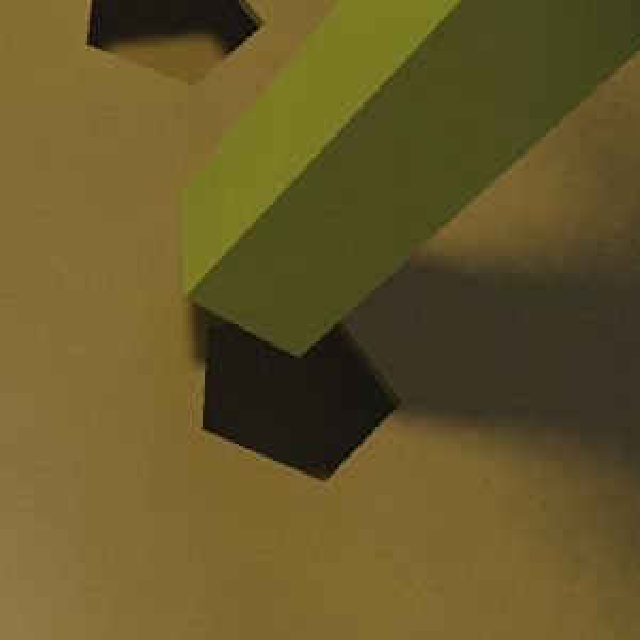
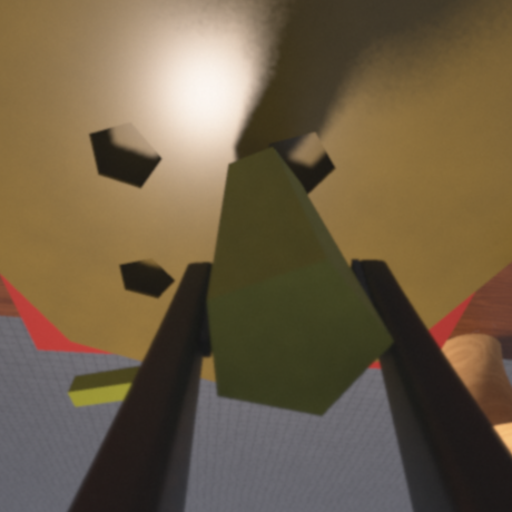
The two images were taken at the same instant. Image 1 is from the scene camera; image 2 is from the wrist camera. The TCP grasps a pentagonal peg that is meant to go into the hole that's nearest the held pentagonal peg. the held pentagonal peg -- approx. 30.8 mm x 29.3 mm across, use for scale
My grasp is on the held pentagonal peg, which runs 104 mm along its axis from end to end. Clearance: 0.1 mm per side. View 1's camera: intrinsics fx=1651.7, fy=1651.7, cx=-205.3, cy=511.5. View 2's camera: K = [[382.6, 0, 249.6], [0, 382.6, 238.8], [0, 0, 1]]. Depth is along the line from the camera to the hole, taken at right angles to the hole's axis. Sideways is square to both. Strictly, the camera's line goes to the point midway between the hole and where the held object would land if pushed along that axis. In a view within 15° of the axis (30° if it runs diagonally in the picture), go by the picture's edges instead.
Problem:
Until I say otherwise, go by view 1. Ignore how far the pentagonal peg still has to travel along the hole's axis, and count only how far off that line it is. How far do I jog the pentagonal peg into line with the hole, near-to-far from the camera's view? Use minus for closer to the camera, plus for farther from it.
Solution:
-9.8 mm
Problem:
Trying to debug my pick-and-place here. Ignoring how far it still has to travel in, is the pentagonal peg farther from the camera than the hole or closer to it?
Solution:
Farther
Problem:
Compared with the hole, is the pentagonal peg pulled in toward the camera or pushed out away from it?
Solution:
Pushed out
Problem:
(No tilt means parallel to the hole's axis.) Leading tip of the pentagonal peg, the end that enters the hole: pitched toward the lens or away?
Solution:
Toward the lens
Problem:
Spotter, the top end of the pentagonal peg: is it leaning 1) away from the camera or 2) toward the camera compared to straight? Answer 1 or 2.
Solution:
1
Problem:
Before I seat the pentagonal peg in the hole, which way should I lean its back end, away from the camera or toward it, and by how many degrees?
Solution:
Toward the camera, by 8 degrees.
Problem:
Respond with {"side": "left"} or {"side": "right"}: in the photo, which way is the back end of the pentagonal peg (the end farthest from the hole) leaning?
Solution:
{"side": "right"}
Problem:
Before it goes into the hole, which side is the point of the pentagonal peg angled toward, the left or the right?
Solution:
It's angled toward the left.
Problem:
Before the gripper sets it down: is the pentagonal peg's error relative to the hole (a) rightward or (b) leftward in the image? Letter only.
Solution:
b
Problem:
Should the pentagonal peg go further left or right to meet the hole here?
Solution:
right
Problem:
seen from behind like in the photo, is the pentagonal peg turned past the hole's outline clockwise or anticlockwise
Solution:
anticlockwise
